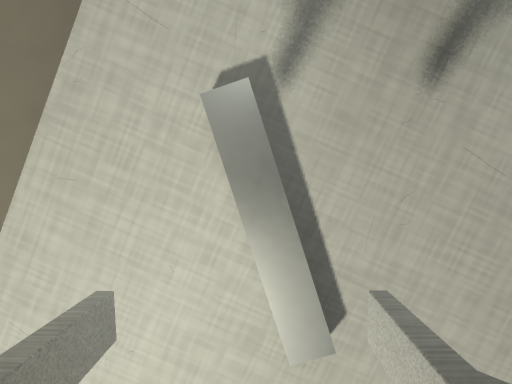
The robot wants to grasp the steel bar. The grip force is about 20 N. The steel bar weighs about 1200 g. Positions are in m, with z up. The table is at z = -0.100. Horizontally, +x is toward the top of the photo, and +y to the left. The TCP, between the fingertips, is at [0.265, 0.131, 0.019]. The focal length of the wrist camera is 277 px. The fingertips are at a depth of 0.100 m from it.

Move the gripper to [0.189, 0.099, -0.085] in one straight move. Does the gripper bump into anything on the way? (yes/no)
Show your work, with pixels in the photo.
Path of the gripper's tip: [239, 316] to [294, 341]
Height above the table: 0.119 m to 0.015 m
Nothing is in the way.
Answer: no

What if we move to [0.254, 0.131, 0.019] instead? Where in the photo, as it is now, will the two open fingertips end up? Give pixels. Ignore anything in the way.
[116, 344] and [366, 346]

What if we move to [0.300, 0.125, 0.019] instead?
[127, 220] and [388, 217]

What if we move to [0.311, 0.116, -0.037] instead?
[191, 182] and [359, 179]
